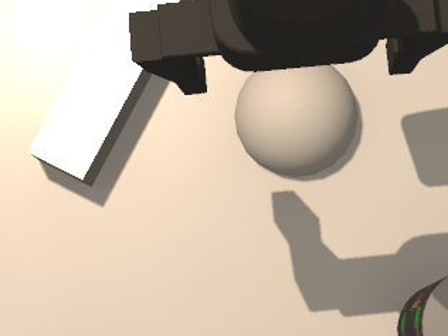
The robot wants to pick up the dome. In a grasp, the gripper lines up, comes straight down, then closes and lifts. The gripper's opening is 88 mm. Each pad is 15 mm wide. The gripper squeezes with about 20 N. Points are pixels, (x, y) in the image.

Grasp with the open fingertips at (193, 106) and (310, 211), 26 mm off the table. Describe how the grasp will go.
The fingers miss it, and close on air.
